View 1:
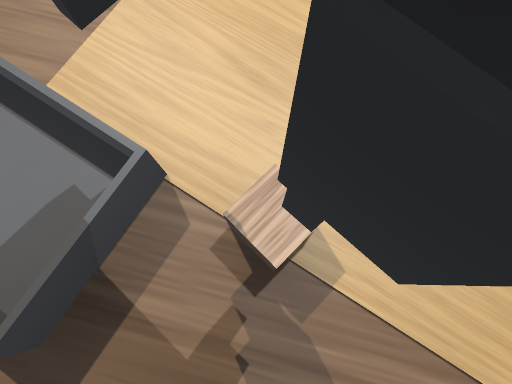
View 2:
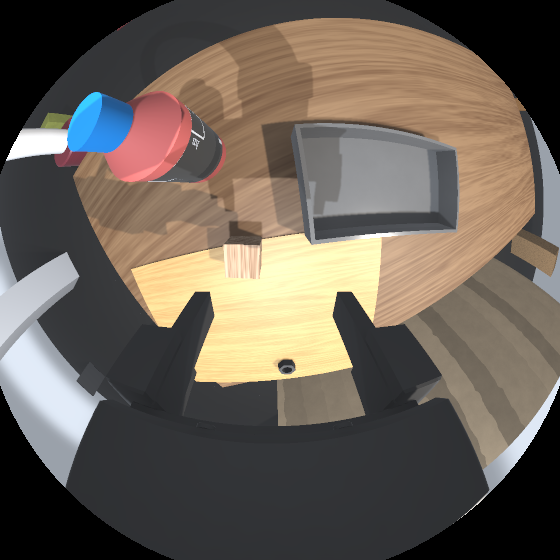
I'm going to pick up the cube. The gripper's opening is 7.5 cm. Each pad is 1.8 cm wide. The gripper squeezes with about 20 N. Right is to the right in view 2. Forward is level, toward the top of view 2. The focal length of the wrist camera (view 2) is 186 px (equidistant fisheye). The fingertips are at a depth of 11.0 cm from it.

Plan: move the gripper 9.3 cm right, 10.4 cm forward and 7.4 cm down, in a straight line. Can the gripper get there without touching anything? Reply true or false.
true

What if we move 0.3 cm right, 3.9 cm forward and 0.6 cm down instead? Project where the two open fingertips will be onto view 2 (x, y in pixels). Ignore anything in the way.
[211, 237] and [345, 239]

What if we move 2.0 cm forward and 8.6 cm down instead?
[235, 237] and [311, 238]

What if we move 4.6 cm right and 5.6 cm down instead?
[283, 266] and [362, 268]

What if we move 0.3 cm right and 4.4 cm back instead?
[229, 351] and [328, 351]

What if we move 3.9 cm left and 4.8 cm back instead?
[181, 351] and [273, 357]

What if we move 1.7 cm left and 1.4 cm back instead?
[193, 320] and [304, 322]

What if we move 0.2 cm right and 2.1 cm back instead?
[221, 329] and [331, 328]

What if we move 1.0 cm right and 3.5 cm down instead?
[237, 278] and [333, 278]
